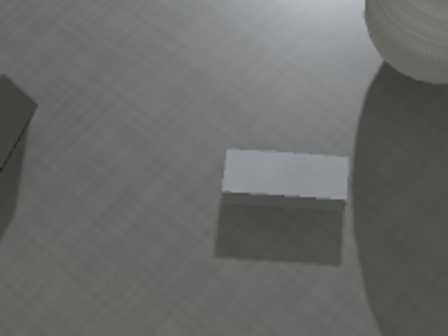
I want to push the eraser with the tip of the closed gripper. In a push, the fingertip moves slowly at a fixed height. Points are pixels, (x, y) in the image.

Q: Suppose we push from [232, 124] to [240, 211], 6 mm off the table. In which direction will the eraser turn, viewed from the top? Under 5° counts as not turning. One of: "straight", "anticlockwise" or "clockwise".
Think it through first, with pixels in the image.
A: In the image, it goes mostly down.
The center of mass is at [285, 179].
The push's line passes left of the center of mass.
Pushing down, left of the center of mass, turns it counterclockwise.
Answer: anticlockwise
